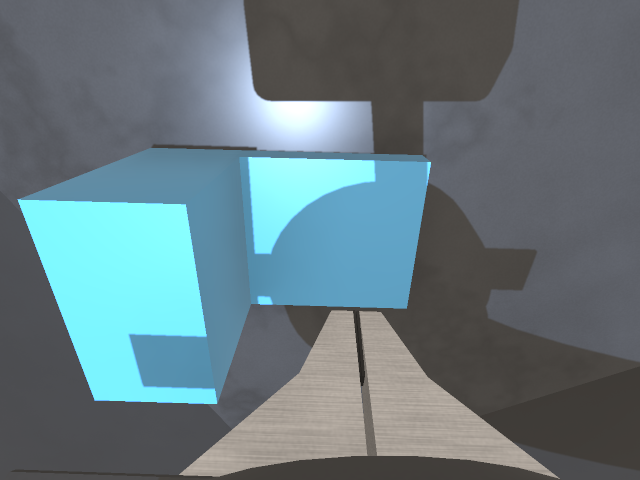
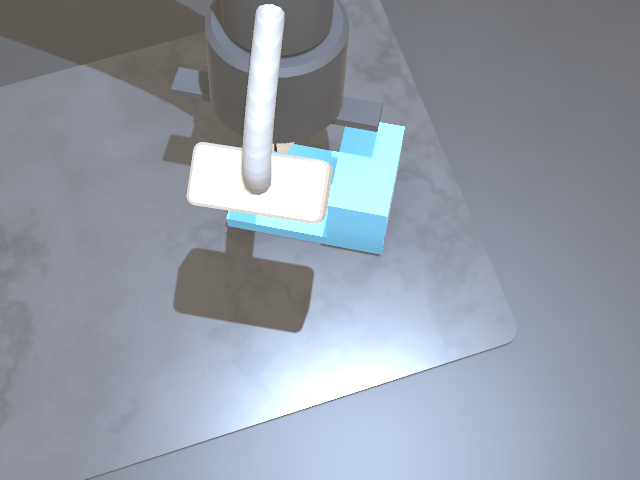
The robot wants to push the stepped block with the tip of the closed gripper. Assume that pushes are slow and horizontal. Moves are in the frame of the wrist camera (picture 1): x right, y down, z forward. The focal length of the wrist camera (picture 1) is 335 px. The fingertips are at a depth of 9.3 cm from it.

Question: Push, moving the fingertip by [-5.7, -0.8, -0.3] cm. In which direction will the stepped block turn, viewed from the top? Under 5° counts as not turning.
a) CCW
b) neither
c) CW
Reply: b
